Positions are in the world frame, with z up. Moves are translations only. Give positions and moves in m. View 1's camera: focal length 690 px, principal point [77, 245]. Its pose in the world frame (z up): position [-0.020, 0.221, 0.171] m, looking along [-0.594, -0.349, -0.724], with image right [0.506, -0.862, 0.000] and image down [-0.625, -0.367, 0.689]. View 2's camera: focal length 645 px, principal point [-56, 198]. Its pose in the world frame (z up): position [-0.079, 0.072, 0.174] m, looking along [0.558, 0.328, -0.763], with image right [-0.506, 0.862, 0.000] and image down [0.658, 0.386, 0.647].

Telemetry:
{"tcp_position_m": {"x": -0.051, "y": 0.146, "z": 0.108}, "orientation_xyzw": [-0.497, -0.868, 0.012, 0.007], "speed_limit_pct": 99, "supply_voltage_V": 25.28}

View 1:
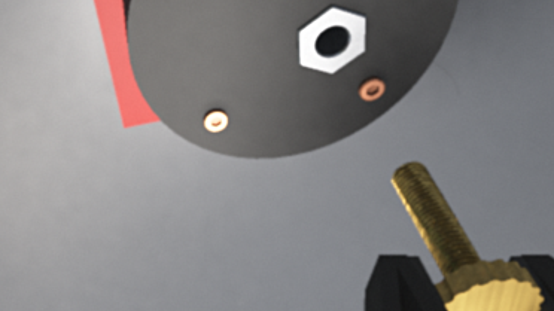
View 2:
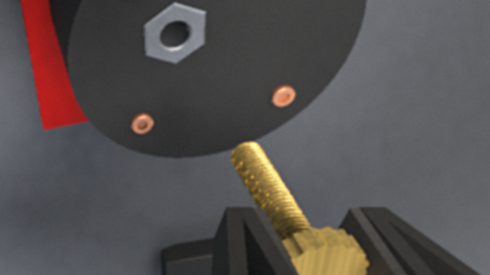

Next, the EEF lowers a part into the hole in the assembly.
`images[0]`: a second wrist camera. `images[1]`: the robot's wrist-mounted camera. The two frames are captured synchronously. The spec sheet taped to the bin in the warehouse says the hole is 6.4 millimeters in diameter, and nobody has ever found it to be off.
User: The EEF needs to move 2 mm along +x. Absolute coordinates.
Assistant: {"x": -0.049, "y": 0.146, "z": 0.108}
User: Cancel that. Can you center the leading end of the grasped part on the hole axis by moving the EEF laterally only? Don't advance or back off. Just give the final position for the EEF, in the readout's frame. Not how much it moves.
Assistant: {"x": -0.051, "y": 0.146, "z": 0.108}
